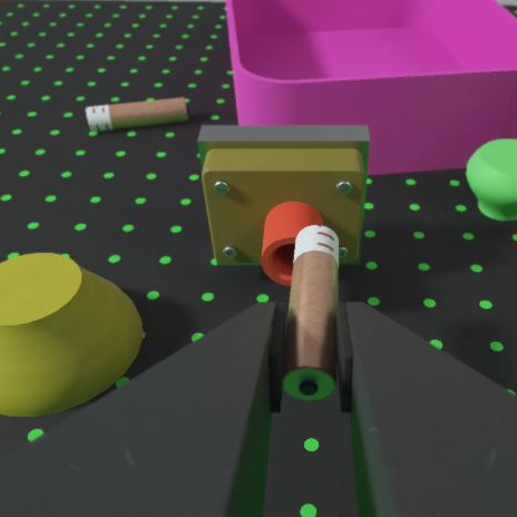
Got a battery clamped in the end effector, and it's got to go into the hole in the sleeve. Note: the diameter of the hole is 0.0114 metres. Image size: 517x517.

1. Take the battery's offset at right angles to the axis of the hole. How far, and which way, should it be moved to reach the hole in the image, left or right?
6.3 mm left

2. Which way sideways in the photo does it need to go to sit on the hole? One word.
left

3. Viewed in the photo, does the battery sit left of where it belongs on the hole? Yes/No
No

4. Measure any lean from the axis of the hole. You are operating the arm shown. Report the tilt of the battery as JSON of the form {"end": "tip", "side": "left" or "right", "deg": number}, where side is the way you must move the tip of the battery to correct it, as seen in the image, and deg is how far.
{"end": "tip", "side": "left", "deg": 3}

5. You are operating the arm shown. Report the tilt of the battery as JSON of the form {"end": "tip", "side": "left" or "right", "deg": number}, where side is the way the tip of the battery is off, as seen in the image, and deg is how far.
{"end": "tip", "side": "right", "deg": 3}

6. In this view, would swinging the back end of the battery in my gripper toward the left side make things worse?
Yes

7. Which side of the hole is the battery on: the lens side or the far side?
the lens side

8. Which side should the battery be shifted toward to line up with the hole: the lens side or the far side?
the far side

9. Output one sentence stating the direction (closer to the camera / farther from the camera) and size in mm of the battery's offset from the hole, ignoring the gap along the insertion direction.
The battery is 14.7 mm closer to the camera.
